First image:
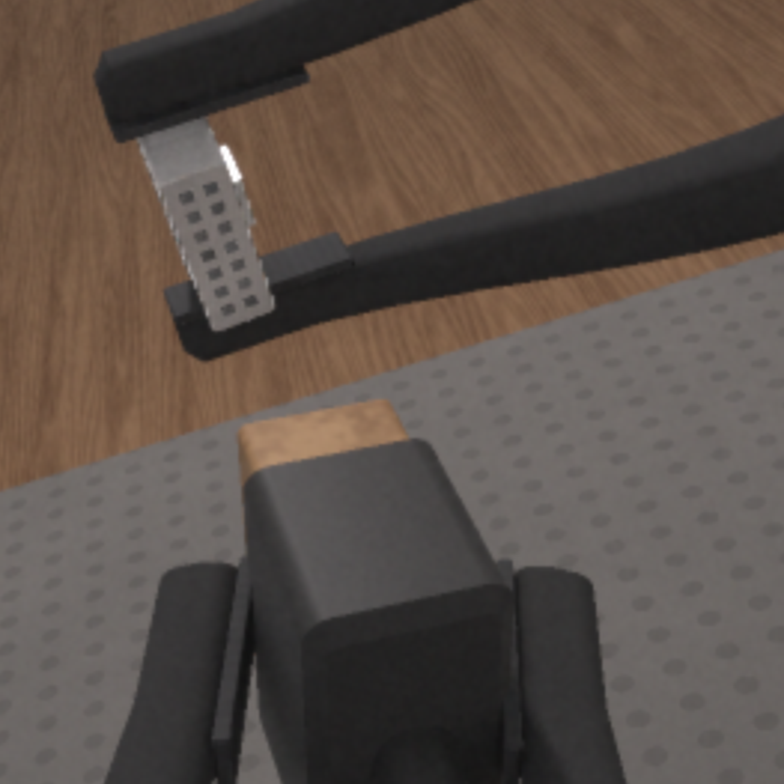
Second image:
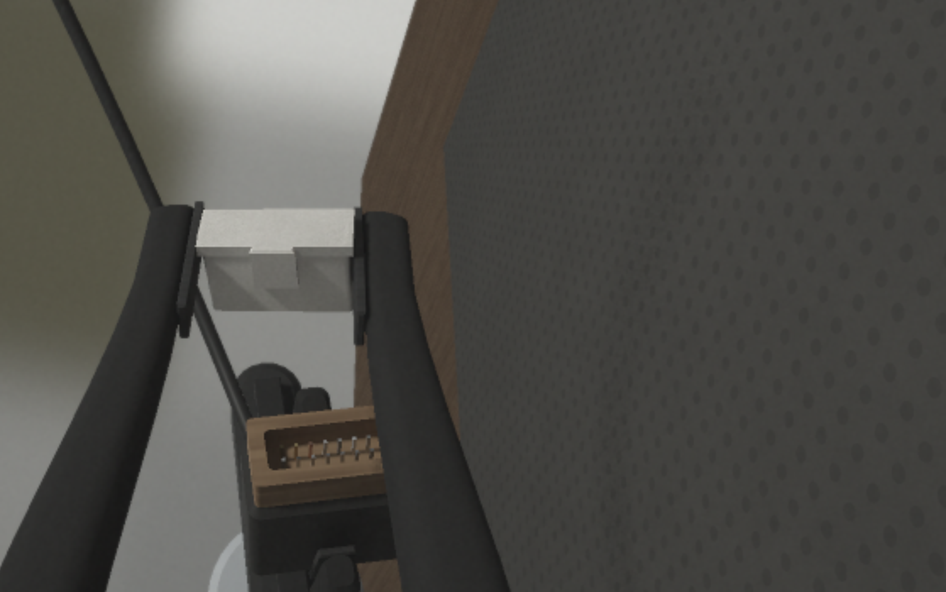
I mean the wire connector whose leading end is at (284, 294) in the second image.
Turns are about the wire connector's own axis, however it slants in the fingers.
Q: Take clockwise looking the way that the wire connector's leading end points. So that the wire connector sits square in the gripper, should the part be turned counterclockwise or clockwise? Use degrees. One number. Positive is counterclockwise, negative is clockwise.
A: 3

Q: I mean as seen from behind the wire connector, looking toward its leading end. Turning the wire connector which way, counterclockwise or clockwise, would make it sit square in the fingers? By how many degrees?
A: 3° counterclockwise

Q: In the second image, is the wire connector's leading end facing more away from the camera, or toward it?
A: away

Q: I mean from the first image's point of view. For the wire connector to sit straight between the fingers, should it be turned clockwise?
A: yes

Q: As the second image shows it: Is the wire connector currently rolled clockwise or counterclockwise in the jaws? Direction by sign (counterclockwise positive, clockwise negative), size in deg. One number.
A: -3
